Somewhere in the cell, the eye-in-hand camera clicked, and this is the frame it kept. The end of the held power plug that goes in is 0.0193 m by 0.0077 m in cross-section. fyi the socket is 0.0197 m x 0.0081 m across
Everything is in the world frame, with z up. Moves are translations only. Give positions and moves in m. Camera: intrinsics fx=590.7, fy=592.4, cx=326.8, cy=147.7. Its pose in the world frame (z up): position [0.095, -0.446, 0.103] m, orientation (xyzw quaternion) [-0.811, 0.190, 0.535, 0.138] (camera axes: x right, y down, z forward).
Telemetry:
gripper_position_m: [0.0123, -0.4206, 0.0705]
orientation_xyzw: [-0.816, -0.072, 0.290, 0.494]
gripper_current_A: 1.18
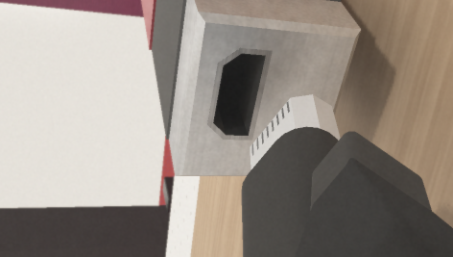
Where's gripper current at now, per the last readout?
1.18 A
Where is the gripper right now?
[0.0123, -0.4206, 0.0705]
